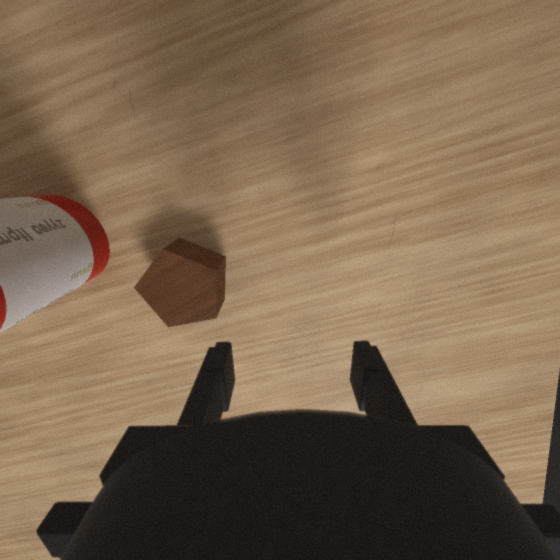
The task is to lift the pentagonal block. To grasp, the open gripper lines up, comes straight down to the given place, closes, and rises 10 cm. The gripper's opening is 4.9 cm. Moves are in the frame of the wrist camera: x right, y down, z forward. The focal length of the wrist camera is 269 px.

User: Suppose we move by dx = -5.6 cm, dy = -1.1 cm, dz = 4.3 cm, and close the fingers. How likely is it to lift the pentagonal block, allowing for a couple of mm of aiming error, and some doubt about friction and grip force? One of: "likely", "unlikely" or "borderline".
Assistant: likely

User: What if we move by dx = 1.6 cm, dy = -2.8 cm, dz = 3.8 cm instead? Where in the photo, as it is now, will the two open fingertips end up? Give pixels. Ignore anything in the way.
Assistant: (273, 291) and (361, 291)

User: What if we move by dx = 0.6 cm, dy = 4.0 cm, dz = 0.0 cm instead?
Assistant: (248, 457) and (366, 457)

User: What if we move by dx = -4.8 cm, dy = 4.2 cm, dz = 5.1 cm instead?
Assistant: (168, 405) and (249, 405)

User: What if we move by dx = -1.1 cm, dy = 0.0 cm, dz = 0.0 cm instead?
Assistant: (207, 360) and (325, 359)

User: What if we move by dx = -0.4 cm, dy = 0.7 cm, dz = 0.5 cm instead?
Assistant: (227, 374) and (340, 374)

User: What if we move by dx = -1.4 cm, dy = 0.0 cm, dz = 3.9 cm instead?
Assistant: (221, 340) and (308, 340)

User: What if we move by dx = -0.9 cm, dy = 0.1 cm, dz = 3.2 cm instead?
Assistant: (227, 345) and (319, 344)

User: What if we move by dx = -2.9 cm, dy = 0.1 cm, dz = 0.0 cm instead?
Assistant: (165, 363) and (282, 363)
